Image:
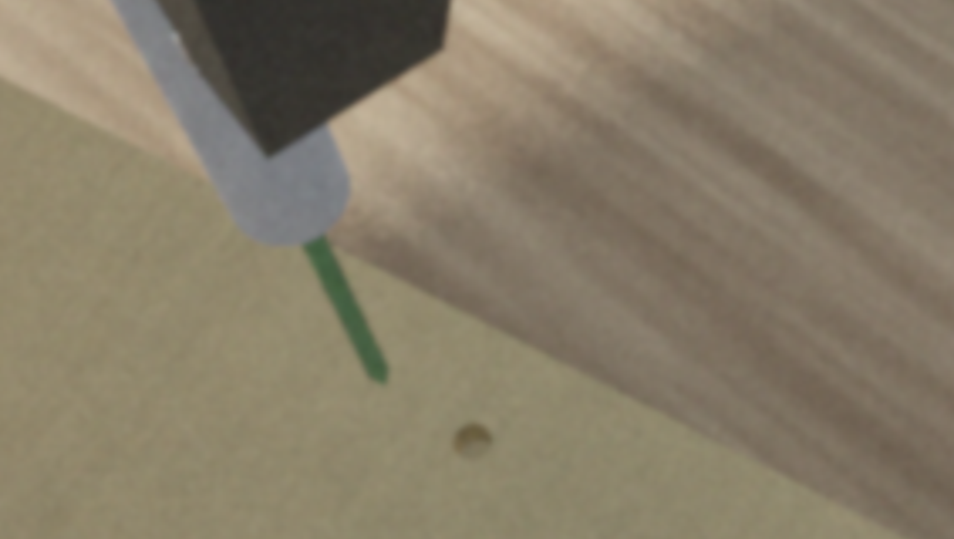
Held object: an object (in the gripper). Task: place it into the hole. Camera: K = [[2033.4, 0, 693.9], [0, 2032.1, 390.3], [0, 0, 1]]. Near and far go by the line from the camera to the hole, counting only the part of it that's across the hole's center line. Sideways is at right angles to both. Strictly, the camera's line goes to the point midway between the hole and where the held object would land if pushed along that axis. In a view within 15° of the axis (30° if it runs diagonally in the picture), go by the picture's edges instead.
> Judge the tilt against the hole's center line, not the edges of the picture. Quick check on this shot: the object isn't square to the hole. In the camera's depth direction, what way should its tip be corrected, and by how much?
Toward the camera, 3°
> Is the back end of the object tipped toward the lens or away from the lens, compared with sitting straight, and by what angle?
Toward the lens, 3°
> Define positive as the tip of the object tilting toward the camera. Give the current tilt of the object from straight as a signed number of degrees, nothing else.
-3
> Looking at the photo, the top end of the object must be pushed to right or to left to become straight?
right
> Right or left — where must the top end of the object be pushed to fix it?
It must be pushed to the right.
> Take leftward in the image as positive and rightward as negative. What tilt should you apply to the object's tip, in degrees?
2°
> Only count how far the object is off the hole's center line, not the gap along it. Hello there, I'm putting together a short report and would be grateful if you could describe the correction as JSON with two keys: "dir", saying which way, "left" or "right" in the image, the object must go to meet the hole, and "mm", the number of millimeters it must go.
{"dir": "right", "mm": 5}
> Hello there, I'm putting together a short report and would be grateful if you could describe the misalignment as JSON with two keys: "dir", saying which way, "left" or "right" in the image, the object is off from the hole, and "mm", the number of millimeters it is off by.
{"dir": "left", "mm": 5}
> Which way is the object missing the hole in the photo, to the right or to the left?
It's missing it to the left.
